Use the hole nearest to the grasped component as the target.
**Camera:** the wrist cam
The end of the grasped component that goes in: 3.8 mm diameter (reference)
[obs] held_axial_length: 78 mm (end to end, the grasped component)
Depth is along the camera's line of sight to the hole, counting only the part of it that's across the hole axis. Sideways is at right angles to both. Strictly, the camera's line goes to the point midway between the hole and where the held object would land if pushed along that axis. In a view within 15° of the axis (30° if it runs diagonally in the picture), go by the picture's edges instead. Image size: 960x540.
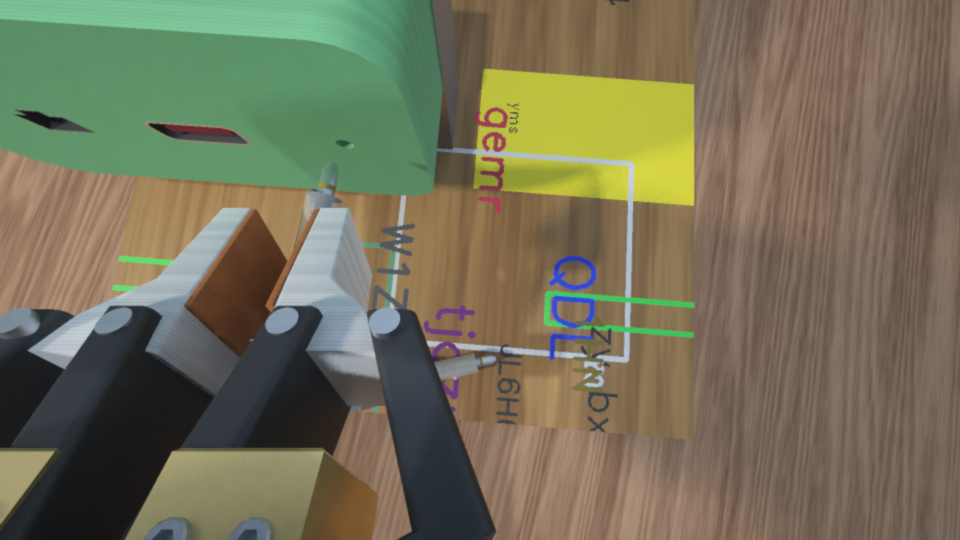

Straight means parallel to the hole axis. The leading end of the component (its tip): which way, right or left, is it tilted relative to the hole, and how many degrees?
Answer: Right, 5°
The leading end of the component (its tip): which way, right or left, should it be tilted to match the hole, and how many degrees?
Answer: Left, 5°
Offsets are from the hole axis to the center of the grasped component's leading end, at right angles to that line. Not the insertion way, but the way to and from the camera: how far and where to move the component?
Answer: 4 mm farther from the camera
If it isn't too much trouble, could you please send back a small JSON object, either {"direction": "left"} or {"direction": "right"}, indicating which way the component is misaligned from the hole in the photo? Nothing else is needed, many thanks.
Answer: {"direction": "left"}
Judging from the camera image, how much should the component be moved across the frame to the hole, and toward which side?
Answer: 2 mm toward the right
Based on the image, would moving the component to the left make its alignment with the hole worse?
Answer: Yes
